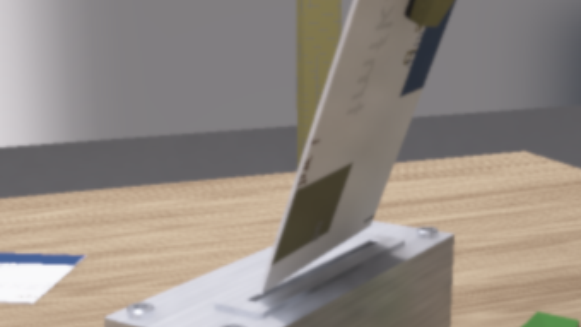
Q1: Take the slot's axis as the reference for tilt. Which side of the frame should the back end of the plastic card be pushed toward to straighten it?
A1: Left
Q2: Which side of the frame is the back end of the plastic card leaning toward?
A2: Right
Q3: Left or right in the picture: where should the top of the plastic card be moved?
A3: Left
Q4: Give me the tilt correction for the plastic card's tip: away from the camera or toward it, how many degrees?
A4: Toward the camera, 13°
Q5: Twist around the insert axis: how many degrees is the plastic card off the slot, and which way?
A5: 4°, counterclockwise
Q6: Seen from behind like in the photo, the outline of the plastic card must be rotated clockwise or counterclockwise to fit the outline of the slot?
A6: clockwise
